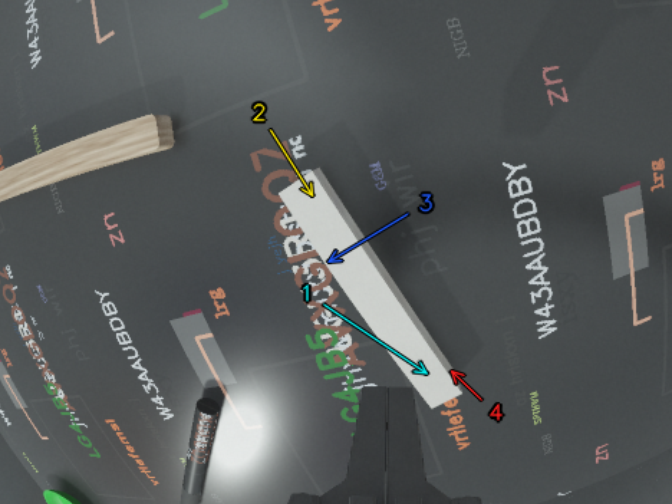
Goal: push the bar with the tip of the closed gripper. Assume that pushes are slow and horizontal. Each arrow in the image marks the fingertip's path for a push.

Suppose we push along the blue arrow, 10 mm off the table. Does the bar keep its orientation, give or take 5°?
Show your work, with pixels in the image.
The push goes from [407, 213] to [329, 261].
In the image, it goes mostly left.
The center of mass is at [378, 297].
The push's line passes above the center of mass.
Pushing left, above the center of mass, turns it counterclockwise.
Answer: No
